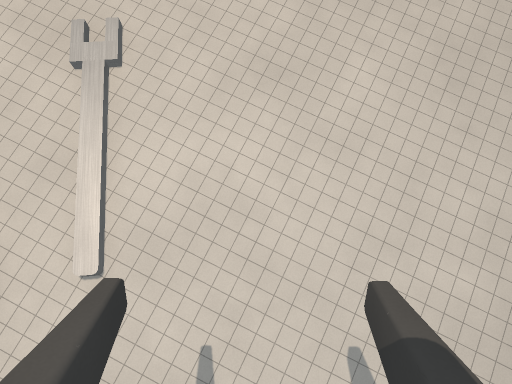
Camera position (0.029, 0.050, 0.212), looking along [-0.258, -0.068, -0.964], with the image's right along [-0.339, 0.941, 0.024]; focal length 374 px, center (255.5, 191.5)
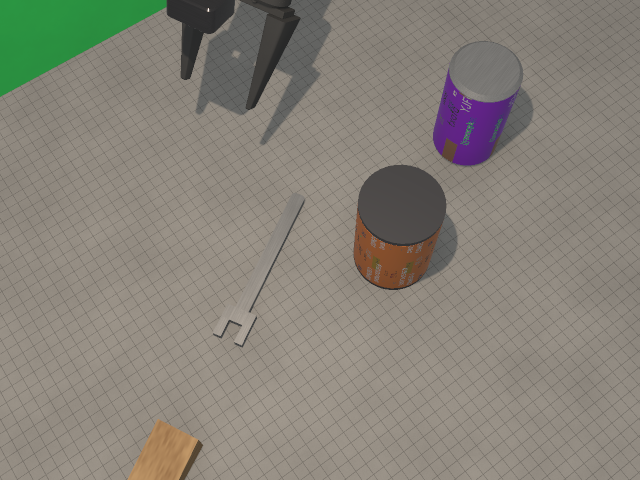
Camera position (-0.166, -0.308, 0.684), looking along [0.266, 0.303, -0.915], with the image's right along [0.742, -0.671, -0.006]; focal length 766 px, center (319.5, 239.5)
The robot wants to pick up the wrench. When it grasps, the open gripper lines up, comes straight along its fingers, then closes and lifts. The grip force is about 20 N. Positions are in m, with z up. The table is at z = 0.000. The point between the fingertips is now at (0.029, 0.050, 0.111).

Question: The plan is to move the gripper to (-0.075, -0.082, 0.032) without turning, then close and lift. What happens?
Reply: The fingers miss it, and close on air.
